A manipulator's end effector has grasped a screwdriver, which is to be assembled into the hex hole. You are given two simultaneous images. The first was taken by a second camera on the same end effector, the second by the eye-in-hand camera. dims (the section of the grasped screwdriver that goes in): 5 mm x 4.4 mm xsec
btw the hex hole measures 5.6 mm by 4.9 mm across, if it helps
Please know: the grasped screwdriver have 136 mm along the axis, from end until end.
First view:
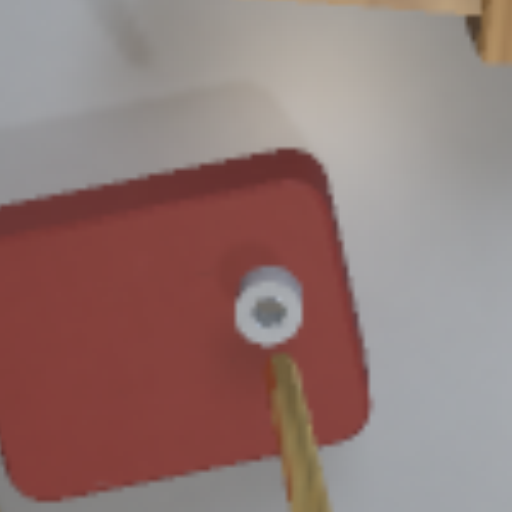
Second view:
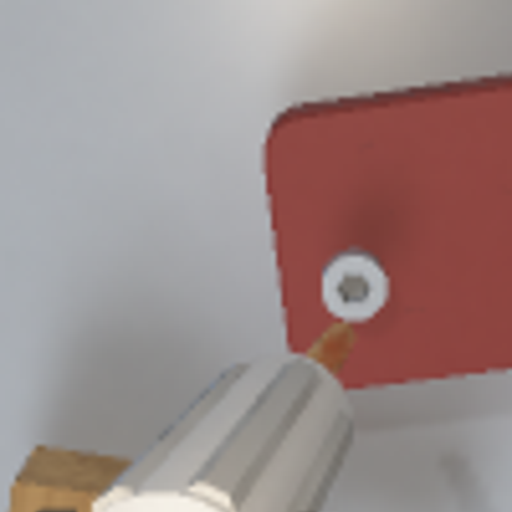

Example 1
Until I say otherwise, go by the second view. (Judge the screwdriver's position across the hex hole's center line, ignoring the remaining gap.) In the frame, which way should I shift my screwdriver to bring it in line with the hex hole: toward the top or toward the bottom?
top
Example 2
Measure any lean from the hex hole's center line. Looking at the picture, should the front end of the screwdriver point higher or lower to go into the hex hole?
higher
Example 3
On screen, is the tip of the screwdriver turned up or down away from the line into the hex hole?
down
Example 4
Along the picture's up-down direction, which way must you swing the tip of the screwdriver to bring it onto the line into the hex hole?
Upward
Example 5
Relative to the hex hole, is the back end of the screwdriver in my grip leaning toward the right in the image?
No
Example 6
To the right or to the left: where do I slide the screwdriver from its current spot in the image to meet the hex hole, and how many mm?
To the right, 2.4 mm
